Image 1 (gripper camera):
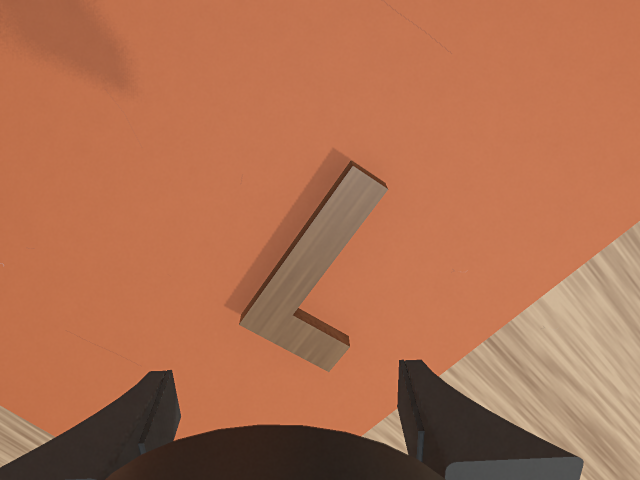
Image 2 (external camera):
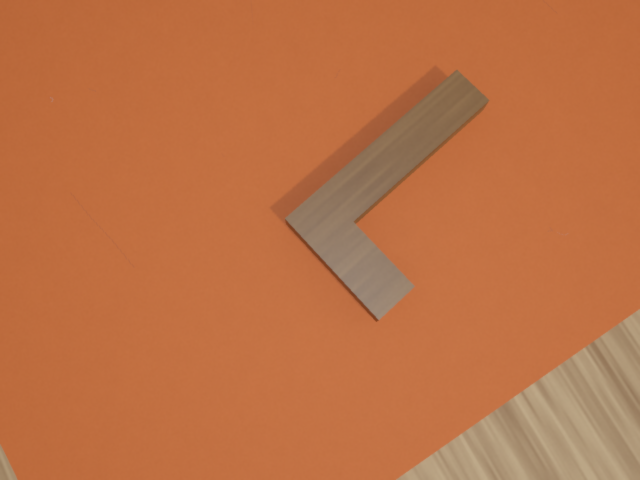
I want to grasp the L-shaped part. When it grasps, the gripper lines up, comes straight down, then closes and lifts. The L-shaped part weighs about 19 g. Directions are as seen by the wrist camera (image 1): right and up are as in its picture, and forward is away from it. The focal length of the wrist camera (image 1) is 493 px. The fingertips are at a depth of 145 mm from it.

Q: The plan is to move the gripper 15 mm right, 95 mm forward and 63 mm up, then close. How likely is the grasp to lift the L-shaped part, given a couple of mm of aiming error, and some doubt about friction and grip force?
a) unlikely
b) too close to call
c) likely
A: b
